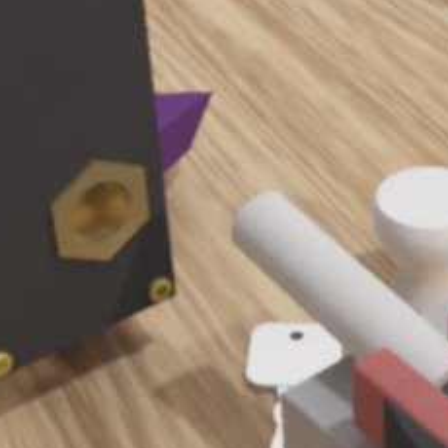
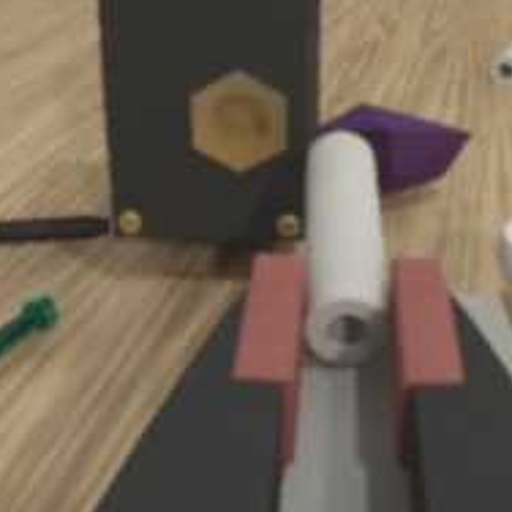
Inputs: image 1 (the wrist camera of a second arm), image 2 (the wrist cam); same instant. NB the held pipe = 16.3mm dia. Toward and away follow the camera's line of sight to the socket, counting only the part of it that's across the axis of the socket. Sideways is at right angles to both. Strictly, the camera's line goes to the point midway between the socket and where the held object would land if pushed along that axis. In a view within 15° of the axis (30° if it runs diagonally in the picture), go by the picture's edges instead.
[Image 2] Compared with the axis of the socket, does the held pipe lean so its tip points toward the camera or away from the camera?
Toward
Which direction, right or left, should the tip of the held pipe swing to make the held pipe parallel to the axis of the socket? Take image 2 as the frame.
Right
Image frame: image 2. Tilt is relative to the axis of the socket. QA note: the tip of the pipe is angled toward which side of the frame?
Left
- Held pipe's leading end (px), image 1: (258,220)
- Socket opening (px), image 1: (101,212)
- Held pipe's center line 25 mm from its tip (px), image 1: (325,281)
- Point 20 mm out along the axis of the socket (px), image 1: (144,251)
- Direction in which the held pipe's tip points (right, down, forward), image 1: [-0.57, -0.50, 0.65]
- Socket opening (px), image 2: (238,122)
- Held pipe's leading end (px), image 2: (340,161)
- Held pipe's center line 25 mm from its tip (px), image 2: (342,216)
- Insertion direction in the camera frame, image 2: [0.00, -0.41, 0.91]
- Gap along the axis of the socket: 26.3 mm
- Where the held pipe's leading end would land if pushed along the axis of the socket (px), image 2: (341,126)
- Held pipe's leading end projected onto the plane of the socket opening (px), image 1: (198,173)
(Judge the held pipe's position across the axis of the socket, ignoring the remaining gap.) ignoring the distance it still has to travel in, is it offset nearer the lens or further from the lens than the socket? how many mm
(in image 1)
further from the lens, 16.3 mm
